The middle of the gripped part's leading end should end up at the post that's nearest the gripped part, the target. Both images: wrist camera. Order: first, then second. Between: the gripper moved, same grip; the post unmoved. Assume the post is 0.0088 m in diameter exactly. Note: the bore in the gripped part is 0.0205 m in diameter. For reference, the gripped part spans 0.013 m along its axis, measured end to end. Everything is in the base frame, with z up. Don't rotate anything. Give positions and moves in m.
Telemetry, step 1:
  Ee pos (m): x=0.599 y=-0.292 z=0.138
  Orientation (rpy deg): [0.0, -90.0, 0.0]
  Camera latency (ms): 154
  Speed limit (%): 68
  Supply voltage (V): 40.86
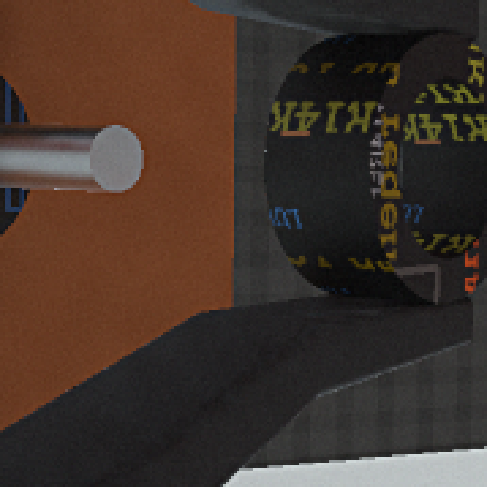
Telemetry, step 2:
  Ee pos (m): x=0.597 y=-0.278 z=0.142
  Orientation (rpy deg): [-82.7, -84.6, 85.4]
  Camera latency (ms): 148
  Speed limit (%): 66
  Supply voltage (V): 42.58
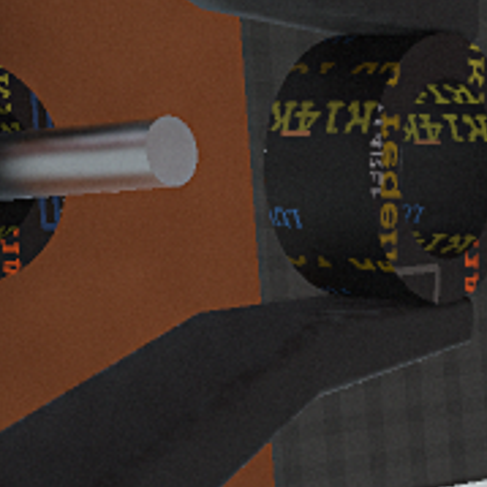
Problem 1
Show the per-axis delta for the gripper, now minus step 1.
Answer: x=-0.002 y=0.014 z=0.004
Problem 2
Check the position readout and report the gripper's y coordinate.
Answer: -0.278 m
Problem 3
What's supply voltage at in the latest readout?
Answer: 42.58 V
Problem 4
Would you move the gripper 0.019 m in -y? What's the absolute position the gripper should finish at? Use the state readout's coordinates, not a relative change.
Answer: x=0.597 y=-0.297 z=0.142
